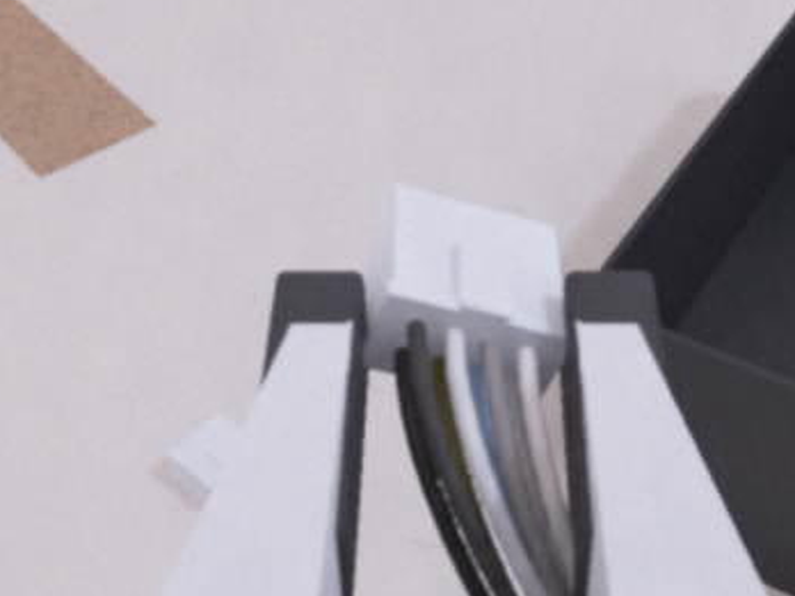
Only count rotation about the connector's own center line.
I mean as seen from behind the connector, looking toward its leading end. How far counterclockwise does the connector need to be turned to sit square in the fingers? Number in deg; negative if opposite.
21
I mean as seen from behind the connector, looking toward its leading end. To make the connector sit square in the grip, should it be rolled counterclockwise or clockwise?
Counterclockwise
